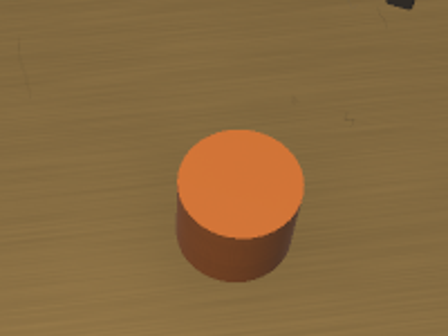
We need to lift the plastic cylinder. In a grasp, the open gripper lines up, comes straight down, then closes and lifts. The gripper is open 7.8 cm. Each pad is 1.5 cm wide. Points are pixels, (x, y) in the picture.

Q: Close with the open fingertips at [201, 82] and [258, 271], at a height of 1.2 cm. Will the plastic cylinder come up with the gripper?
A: Yes
